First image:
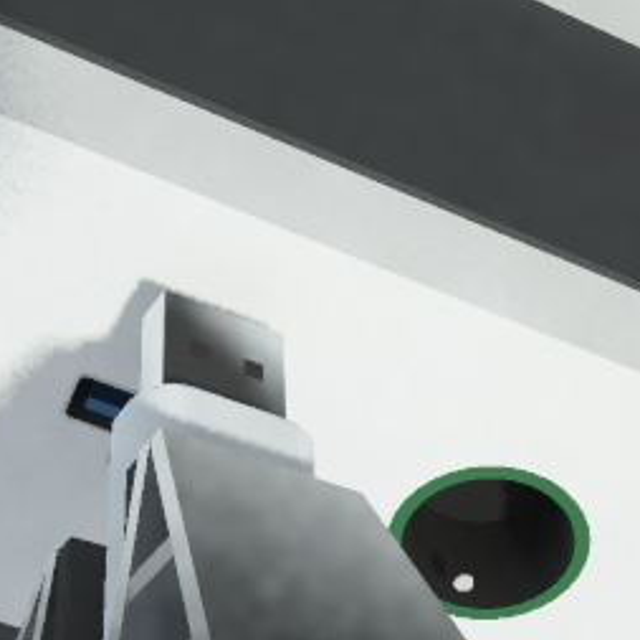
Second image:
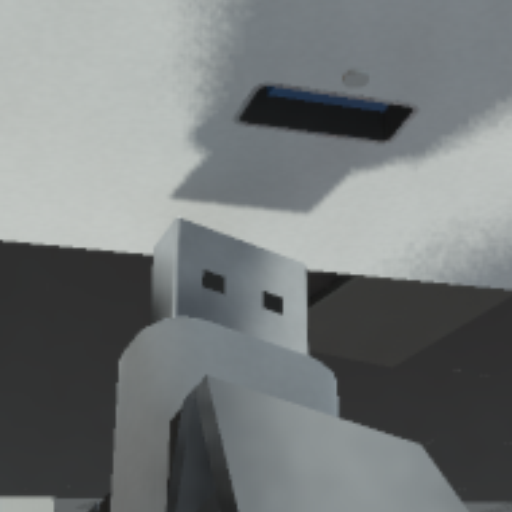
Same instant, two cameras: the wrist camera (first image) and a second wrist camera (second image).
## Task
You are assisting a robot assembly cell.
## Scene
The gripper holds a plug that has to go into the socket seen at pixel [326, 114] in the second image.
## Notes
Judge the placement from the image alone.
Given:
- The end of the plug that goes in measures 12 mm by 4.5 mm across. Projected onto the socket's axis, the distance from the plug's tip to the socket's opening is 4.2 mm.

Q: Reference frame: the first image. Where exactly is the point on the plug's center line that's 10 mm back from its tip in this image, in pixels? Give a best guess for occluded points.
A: [214, 414]
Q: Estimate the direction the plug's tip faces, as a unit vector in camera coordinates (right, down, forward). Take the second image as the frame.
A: [-0.05, -0.81, 0.58]
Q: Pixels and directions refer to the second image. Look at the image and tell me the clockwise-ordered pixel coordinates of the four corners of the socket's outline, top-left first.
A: [261, 84], [416, 107], [387, 141], [236, 121]
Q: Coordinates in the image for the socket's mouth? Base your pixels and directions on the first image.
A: [135, 417]
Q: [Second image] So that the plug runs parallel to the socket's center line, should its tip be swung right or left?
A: left
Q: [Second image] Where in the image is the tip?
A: [230, 254]
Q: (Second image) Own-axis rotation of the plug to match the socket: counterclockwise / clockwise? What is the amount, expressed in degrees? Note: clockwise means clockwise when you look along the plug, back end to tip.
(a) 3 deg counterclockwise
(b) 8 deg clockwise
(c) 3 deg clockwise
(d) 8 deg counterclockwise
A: d
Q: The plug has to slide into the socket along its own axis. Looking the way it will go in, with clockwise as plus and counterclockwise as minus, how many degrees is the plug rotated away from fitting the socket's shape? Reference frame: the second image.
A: +8°
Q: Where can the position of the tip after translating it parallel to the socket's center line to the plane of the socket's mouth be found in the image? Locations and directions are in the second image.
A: [226, 209]
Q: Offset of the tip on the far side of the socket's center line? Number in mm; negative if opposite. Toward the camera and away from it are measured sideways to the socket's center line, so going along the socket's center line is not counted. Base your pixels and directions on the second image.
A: 13.5
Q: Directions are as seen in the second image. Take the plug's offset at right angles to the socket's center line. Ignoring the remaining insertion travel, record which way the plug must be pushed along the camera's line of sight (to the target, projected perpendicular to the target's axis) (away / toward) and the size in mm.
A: Toward, 13.5 mm
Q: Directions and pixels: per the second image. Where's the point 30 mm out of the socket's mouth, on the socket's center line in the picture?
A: [372, 484]
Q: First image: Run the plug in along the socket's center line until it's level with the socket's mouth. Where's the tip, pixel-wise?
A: [218, 298]
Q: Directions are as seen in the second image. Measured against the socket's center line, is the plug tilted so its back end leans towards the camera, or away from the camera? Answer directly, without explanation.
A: towards
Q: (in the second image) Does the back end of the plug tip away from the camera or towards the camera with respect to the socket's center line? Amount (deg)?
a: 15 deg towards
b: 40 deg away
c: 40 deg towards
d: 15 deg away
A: a
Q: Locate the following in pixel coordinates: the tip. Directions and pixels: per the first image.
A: [213, 324]
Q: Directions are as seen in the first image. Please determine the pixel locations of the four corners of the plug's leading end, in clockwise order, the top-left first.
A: [164, 287], [285, 331], [260, 360], [141, 317]
